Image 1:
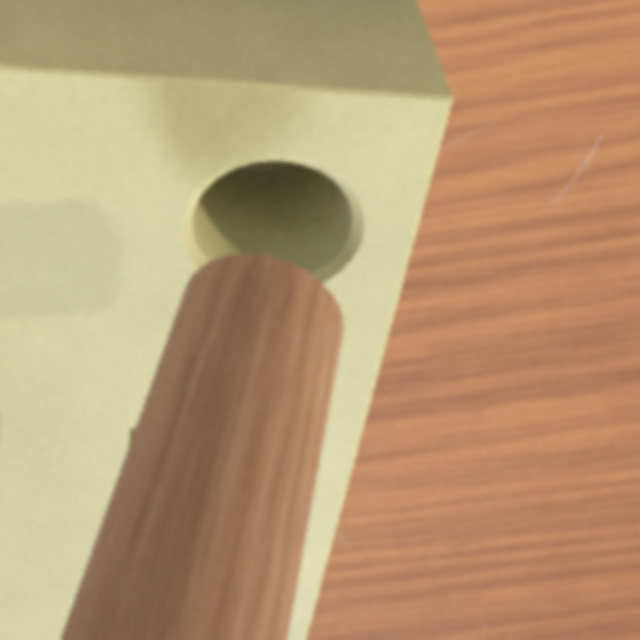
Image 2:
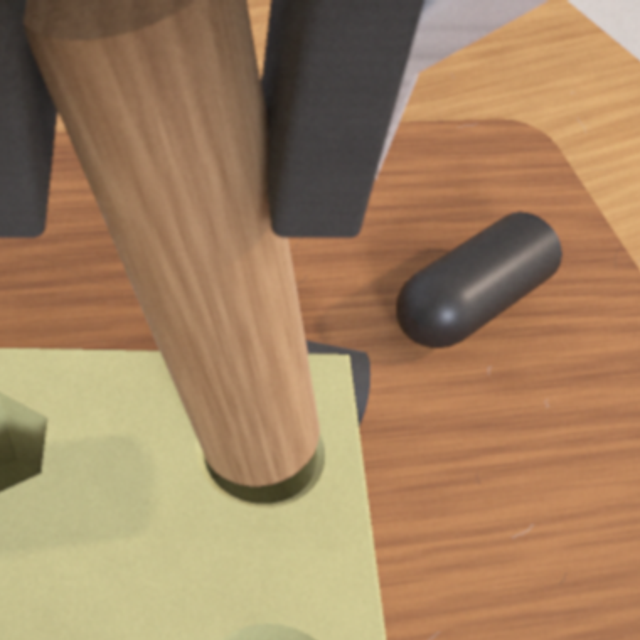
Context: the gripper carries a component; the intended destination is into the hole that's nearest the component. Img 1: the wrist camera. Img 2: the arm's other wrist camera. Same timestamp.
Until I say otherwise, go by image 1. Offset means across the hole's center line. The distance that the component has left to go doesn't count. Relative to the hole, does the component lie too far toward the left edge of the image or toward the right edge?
It lies too far toward the left edge.
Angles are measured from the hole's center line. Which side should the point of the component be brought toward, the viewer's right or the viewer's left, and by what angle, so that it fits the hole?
The viewer's left, 14°
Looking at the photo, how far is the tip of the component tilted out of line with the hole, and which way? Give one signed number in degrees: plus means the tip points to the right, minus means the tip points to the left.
14°
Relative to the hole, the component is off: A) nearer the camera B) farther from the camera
B
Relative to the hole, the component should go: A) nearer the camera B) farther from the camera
A
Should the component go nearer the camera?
Yes
